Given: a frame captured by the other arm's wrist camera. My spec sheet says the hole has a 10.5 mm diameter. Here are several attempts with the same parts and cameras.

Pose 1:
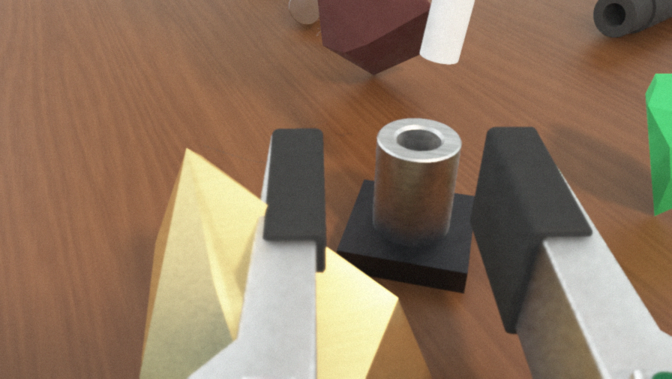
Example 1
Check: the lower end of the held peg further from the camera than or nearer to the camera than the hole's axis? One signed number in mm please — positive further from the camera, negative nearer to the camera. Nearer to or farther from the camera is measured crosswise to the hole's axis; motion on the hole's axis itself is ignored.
7.2
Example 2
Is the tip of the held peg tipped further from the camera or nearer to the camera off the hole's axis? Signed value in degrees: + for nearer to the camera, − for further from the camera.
5
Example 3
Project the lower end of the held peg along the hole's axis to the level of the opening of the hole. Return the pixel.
[431, 123]
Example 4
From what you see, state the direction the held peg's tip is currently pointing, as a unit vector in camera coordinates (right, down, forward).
[-0.15, 0.84, 0.52]

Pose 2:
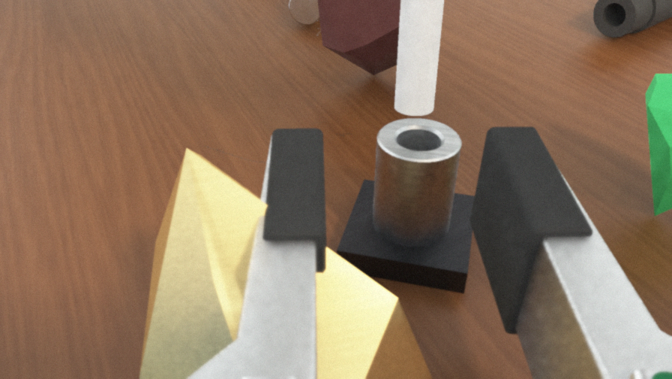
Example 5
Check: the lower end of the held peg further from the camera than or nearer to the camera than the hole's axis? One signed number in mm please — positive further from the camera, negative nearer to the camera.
0.1
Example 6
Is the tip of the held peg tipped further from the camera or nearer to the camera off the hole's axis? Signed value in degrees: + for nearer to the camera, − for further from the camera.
4
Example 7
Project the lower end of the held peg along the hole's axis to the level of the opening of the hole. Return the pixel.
[411, 136]
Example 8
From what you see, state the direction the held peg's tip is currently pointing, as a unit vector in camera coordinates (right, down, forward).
[-0.01, 0.85, 0.52]

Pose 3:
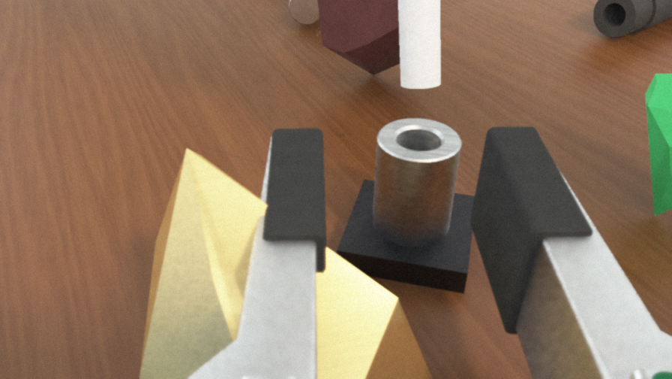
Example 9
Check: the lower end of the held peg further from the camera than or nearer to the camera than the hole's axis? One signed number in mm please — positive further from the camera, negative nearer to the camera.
1.4
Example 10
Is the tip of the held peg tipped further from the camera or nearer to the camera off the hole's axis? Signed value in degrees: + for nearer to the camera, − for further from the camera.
13
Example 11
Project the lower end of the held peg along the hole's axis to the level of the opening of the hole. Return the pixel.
[415, 134]
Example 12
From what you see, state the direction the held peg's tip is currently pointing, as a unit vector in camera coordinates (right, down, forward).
[0.07, 0.93, 0.36]

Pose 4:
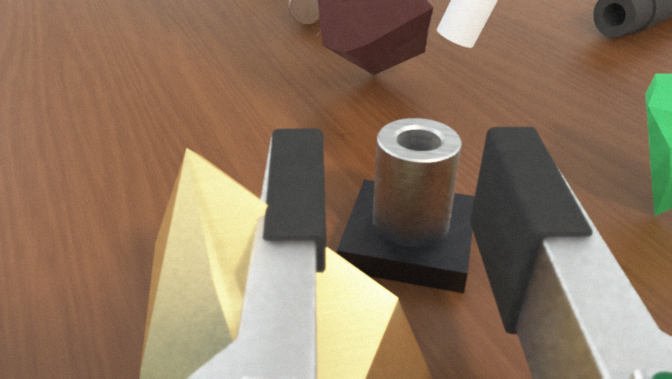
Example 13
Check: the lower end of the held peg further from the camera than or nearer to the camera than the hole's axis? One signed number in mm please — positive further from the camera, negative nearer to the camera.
7.1
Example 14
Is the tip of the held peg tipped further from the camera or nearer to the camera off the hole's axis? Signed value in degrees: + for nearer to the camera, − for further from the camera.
7
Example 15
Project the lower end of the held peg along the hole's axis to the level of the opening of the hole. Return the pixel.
[444, 125]
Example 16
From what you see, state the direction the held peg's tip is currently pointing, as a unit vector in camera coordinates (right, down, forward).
[-0.37, 0.79, 0.49]

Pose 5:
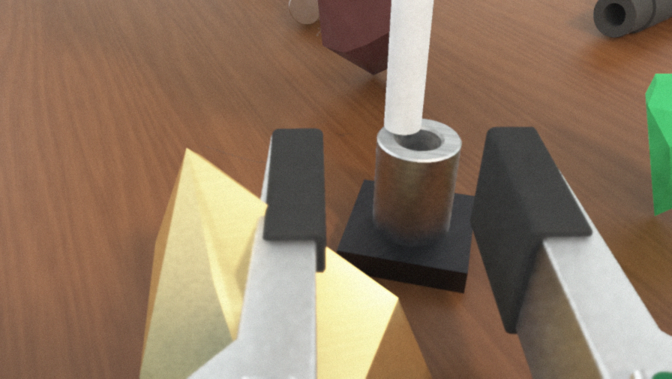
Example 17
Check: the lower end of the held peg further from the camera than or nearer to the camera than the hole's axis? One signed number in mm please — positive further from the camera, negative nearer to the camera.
4.9
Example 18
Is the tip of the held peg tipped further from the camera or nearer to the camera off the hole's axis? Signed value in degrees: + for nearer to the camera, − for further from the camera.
0
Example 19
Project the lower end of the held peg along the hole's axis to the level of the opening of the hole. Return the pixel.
[402, 126]
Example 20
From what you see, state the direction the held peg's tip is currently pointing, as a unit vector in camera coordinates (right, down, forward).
[-0.01, 0.82, 0.58]

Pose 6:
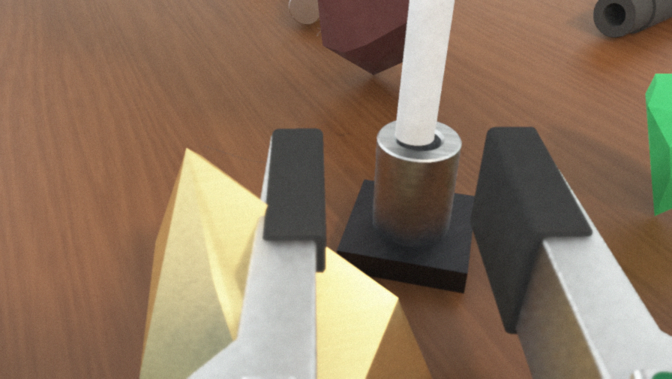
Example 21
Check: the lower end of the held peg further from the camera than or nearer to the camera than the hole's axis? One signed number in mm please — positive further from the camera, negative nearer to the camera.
-3.7
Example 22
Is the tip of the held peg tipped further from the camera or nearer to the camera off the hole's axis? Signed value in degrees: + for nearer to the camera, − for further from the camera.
3
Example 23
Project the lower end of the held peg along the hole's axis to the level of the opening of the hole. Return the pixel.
[413, 145]
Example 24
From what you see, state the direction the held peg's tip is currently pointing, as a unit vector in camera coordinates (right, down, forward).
[-0.04, 0.84, 0.54]

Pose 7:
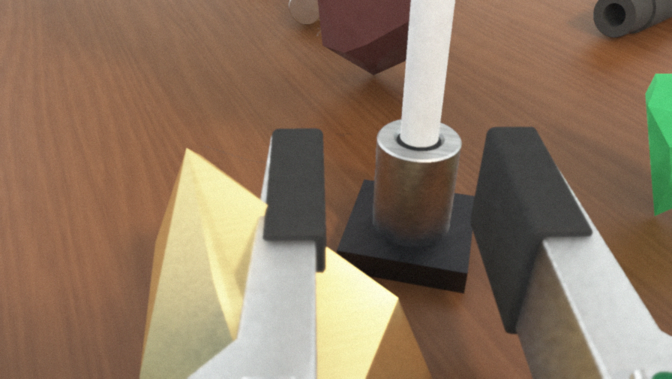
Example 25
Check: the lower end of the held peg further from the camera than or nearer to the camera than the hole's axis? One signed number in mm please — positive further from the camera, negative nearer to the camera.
0.0
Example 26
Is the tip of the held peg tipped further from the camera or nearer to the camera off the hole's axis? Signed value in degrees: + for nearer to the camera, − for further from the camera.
0
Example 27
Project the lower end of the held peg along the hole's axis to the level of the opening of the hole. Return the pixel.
[419, 137]
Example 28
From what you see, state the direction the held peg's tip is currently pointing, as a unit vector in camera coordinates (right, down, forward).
[-0.01, 0.82, 0.58]

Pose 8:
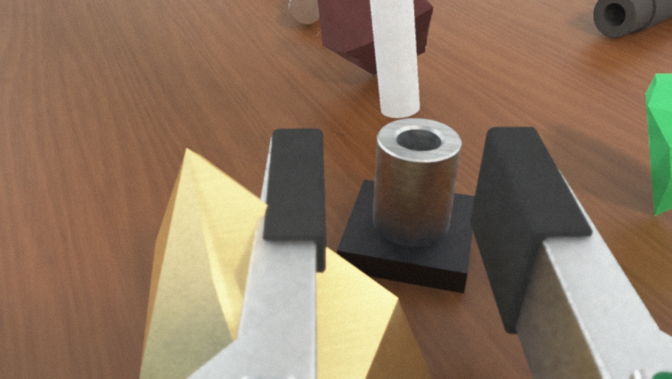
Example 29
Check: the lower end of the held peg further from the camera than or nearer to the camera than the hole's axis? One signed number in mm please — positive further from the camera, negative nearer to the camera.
0.7
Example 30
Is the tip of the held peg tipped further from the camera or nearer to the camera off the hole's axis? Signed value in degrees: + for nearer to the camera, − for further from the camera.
0
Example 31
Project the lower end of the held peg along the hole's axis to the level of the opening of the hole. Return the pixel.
[398, 134]
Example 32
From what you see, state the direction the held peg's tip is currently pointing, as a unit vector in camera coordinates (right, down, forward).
[0.13, 0.82, 0.55]
